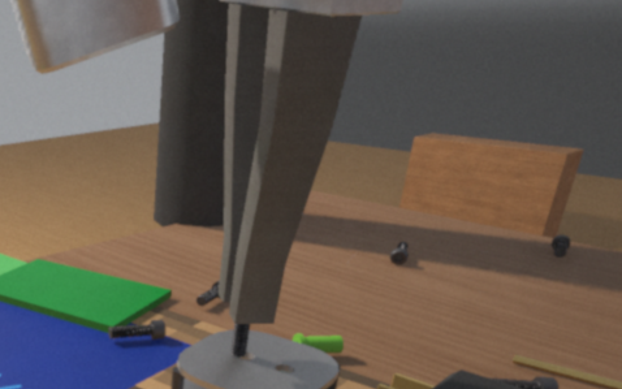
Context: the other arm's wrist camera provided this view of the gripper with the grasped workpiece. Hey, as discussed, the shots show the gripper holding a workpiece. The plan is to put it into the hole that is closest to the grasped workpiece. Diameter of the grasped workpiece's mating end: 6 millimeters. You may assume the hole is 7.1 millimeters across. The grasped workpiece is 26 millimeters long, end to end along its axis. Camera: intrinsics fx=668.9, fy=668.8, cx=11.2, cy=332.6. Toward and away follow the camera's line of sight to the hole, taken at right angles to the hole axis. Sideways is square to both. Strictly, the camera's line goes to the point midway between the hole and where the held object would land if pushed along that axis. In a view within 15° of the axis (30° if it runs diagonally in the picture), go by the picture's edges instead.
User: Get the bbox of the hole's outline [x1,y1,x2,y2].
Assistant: [236, 351, 254, 359]
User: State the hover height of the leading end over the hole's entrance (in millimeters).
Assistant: 0 mm
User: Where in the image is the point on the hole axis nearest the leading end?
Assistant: [245, 354]
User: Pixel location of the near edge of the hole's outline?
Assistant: [245, 359]
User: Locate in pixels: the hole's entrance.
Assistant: [245, 355]
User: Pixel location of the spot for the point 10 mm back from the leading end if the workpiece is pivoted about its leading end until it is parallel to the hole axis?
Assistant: [241, 331]
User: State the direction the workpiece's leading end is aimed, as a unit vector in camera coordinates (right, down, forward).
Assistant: [0.04, 0.88, 0.47]
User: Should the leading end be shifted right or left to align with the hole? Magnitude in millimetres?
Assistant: Right, 3 mm
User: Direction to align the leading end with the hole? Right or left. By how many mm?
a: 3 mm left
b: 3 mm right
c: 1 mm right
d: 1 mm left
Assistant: b
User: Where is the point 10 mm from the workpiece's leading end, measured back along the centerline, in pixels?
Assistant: [241, 332]
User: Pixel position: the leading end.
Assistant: [238, 354]
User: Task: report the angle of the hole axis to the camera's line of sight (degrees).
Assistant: 64°
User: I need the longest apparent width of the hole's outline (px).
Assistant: 19 px
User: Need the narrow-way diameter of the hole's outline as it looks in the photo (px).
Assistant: 8 px
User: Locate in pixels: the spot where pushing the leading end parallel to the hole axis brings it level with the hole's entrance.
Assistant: [238, 354]
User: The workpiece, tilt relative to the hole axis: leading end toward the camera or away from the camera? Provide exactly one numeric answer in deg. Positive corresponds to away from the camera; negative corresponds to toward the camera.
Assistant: 3
